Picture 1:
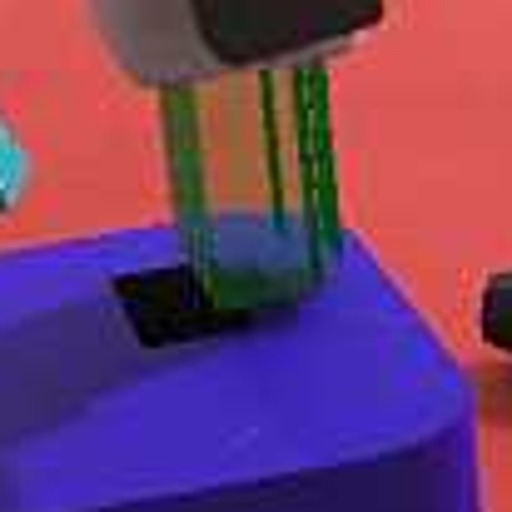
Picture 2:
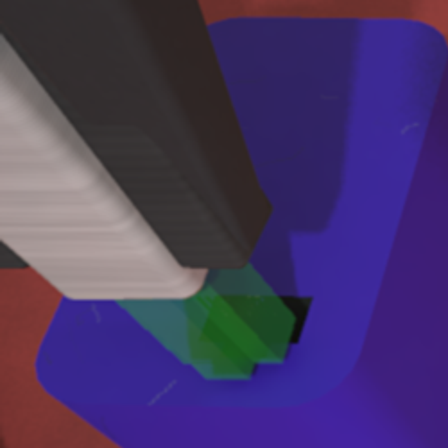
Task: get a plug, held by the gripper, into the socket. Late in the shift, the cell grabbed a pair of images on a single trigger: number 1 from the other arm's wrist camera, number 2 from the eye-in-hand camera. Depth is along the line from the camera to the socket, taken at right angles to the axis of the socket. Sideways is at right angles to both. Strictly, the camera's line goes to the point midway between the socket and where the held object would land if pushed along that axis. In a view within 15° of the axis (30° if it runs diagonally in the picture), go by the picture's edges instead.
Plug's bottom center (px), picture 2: (241, 341)
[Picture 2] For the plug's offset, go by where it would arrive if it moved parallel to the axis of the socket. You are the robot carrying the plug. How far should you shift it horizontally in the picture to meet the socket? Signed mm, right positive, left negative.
+3.1 mm
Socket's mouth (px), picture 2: (256, 318)
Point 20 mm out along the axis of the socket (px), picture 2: (140, 187)
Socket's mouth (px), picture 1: (181, 301)
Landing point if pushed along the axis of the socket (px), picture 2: (247, 348)
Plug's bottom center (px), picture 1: (248, 270)
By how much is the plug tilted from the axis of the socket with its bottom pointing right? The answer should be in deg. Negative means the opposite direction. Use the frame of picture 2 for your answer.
+1
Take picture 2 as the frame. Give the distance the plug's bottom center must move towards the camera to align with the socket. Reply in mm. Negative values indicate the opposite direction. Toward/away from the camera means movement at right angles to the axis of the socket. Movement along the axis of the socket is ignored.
-3.2
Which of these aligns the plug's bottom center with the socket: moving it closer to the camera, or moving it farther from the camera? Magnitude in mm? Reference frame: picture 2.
Farther, 3.2 mm
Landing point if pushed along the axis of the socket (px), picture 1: (249, 288)
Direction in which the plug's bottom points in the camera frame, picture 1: [0.13, 0.94, 0.33]
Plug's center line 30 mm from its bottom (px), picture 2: (33, 125)
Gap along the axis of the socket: 1.2 mm
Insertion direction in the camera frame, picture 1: [0.14, 0.94, 0.32]
